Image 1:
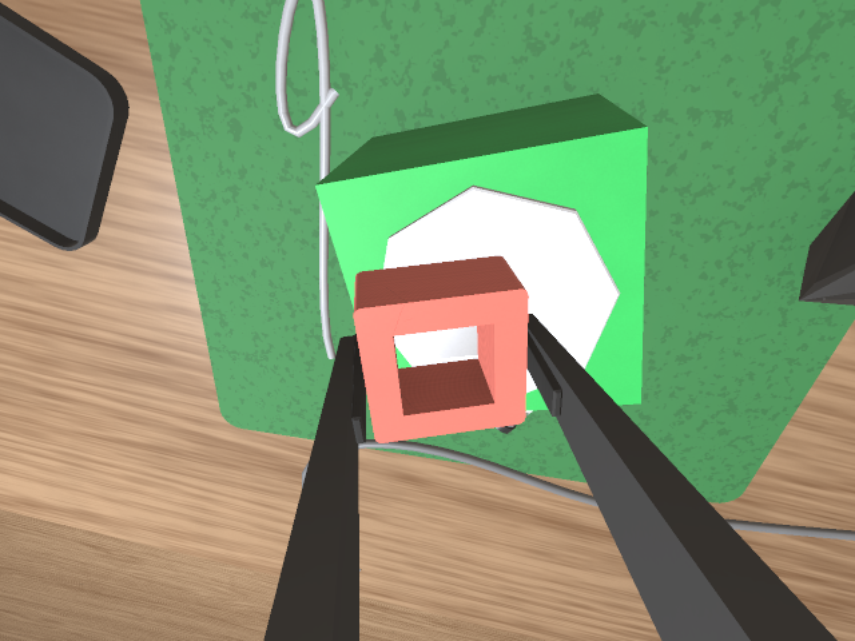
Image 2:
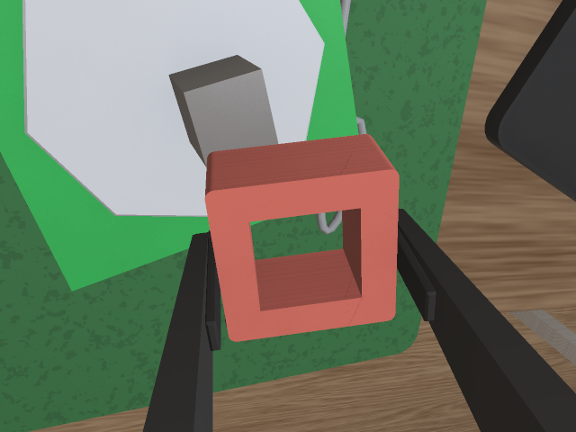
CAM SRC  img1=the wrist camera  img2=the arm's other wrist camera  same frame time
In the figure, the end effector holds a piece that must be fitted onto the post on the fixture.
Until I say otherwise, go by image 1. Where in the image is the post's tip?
x=465, y=329
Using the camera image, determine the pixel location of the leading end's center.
x=435, y=328
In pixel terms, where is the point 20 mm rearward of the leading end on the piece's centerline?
x=446, y=369
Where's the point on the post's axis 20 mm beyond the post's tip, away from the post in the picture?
x=461, y=363
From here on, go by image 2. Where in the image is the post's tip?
x=233, y=119
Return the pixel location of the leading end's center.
x=296, y=215
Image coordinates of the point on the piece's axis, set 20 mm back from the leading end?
x=307, y=259
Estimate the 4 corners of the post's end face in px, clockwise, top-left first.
x=183, y=92, x=261, y=69, x=278, y=143, x=206, y=167
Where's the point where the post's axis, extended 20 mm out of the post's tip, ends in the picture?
x=254, y=140
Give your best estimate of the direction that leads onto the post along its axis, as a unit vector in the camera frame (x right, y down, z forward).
[-0.35, -0.41, 0.84]
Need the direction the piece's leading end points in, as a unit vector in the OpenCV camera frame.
[-0.11, -0.48, 0.87]
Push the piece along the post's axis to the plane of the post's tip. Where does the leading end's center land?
x=260, y=175
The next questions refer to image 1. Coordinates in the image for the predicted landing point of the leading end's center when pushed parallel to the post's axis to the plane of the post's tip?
x=445, y=282
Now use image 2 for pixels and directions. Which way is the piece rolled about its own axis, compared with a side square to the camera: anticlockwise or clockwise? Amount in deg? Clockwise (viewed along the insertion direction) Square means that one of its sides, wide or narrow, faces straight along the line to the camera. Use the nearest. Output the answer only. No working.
Clockwise, 9 degrees
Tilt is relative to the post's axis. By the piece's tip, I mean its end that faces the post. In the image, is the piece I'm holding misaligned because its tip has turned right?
Yes
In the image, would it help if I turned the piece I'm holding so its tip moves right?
No
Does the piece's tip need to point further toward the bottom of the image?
Yes
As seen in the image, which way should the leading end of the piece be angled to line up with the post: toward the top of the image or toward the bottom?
bottom
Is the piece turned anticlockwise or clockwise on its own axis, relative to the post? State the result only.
Clockwise
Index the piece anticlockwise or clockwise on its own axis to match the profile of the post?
Anticlockwise
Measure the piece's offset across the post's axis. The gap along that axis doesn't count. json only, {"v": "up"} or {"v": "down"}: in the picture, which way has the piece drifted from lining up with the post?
{"v": "down"}
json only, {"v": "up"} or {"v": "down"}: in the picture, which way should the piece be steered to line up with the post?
{"v": "up"}
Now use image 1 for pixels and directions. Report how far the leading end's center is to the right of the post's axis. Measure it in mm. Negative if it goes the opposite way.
-9.3
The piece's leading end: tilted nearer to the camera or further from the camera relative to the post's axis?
Further
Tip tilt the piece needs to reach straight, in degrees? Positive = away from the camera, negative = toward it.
-4°
